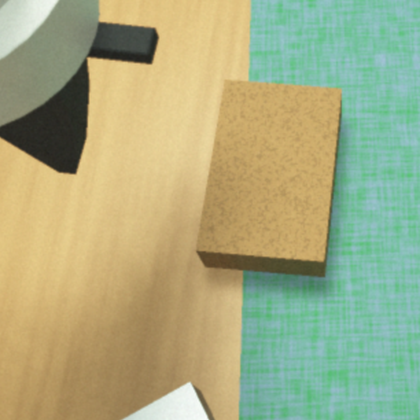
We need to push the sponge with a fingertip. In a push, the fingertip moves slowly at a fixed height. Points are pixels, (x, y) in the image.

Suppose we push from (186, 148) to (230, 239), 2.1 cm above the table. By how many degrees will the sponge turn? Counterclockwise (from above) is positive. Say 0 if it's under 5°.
18

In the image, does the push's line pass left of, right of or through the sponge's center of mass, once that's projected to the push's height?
Left of it

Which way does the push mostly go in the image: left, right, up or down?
down
